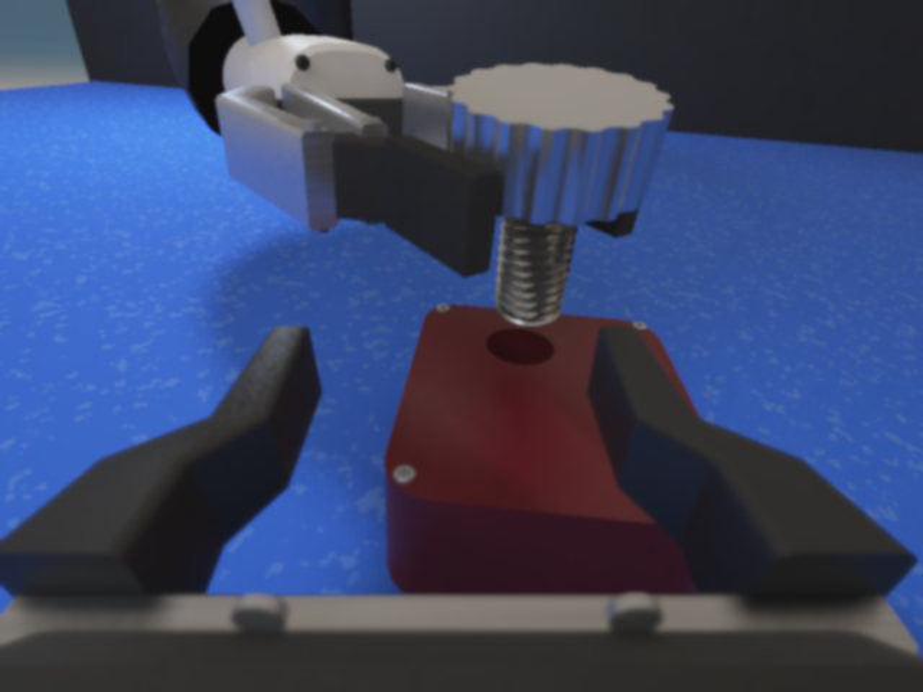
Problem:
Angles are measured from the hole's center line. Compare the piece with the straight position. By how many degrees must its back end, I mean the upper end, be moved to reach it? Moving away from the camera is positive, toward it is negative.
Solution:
+10.6°
